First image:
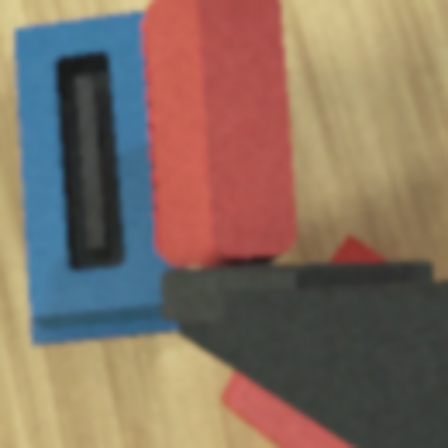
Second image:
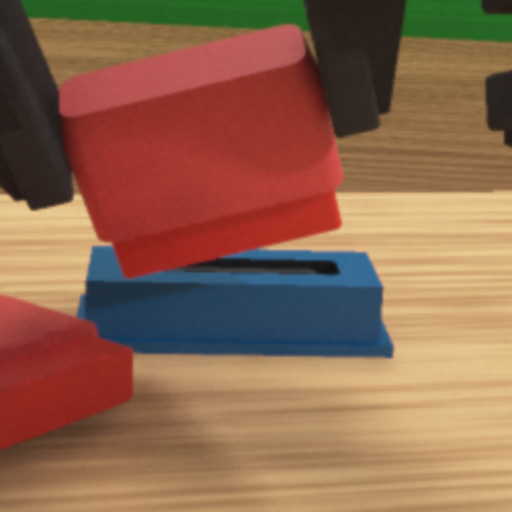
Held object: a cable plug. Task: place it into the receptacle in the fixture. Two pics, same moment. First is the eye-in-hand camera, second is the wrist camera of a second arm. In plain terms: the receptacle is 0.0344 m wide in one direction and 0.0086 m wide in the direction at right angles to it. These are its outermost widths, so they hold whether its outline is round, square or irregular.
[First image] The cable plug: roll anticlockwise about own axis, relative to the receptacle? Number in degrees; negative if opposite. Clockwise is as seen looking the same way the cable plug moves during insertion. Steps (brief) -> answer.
Across its leading end, its midline runs from [167, 17] to [183, 254]
Matched to the receptacle, that would run from [167, 17] to [183, 254]
So it's rolled about 0°
So: 0
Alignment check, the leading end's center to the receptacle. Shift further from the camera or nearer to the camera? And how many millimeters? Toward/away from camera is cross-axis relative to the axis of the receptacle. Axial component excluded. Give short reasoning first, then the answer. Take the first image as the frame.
The first image: leading end at [176, 135], receptacle at [89, 158]
The second image: leading end at [231, 239], receptacle at [233, 265]
Let g be the gap along the axis, d the offset away from the first image's camera, and s the offset to the right in the first image
s ≈ 12.9 mm
In the first image it looks -2.8 mm out along the axis: 0.38 g + 0.92 d - 0.08 s = -2.8
In the second image it looks 3.9 mm out along the axis: 0.96 g + 0.1 d - 0.26 s = 3.9
Solving: g = 8.1 mm, d = -5.3 mm
So: 5.3 mm further
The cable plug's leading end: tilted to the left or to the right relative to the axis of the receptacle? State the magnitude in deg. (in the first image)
16 degrees left
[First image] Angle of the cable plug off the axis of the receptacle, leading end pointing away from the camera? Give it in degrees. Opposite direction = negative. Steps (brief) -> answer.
Leading end at [176, 135]
30 mm back along its center line: [247, 111]
If it were straight, that would be at [147, 48]
The difference has a component of 85.4 px nearer to the camera
At about 7.67 px/mm, that's 85.4 / 7.67 = 11.1 mm
Its rear end leans asin(11.1 / 30) = 22° that way, so its leading end points further from the camera
So: 22
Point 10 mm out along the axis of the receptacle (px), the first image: [76, 134]
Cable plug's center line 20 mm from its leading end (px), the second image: [198, 130]
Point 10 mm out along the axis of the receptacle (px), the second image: [235, 205]
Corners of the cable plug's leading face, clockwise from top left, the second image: [122, 248], [336, 198], [343, 229], [123, 281]
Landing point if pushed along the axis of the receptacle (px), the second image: [229, 290]
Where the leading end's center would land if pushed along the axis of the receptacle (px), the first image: [182, 154]
